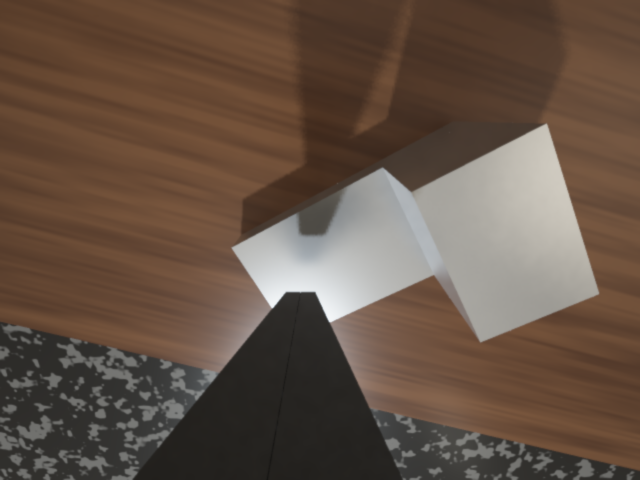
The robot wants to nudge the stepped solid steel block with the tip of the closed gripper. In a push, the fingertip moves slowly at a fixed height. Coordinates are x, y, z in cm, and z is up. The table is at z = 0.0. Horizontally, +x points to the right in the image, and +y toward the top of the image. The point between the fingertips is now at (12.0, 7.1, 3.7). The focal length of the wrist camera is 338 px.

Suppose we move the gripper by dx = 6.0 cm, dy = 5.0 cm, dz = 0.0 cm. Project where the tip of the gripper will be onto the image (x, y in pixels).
(484, 165)

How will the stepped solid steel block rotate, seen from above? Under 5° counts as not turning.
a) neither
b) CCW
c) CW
c

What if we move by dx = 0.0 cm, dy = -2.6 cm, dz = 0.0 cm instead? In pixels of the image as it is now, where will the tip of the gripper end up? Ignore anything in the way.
(302, 356)

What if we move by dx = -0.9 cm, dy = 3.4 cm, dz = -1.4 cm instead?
(277, 202)

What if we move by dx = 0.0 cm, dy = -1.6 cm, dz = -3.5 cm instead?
(306, 292)

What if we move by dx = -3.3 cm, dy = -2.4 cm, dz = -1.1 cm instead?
(229, 335)

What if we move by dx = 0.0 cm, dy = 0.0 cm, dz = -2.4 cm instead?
(305, 272)

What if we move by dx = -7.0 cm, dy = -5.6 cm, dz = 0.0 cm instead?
(144, 411)

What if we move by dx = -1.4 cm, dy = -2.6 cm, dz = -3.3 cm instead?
(279, 312)
